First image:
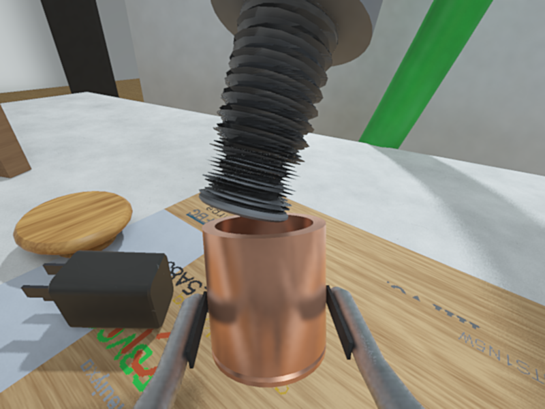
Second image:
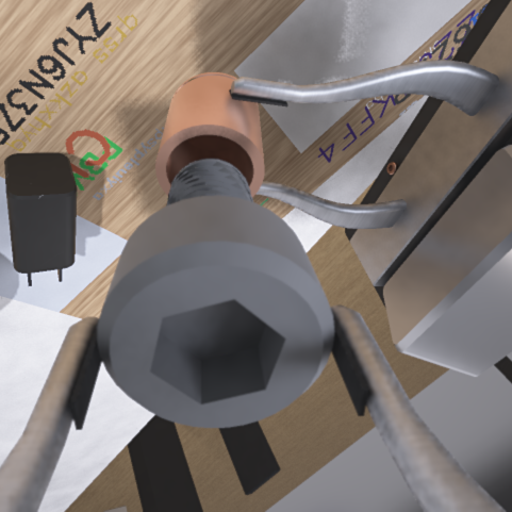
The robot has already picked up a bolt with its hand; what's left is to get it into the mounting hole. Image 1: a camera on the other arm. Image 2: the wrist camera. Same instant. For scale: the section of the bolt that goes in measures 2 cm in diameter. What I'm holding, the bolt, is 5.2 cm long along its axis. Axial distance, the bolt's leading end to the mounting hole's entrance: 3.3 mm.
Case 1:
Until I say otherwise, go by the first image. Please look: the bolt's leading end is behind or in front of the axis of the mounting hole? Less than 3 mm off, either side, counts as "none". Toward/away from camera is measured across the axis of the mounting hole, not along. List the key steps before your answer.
The first image: leading end at [243, 209], mounting hole at [264, 222]
The second image: leading end at [209, 195], mounting hole at [209, 172]
Let g be the gap along the axis, d the offset away from the first image's camera, and s the offset to the right in the first image
s ≈ -4.3 mm
In the first image it looks 3.0 mm out along the axis: 0.98 g + 0.2 d + 0.01 s = 3.0
In the second image it looks 0.4 mm across the axis (right is positive): -0.99 d + 0.14 s = 0.4
Solving: g = 3.3 mm, d = -1.0 mm
Answer: none
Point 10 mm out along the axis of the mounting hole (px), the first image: [262, 176]
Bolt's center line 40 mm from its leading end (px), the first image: [294, 8]
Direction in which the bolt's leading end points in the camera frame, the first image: [-0.26, 0.96, 0.14]
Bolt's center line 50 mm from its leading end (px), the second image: [216, 343]
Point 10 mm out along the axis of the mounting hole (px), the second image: [207, 199]
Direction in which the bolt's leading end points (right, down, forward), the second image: [-0.02, -0.41, 0.91]
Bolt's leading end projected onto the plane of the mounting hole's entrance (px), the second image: [210, 186]
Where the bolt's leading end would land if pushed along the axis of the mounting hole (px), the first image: [244, 224]
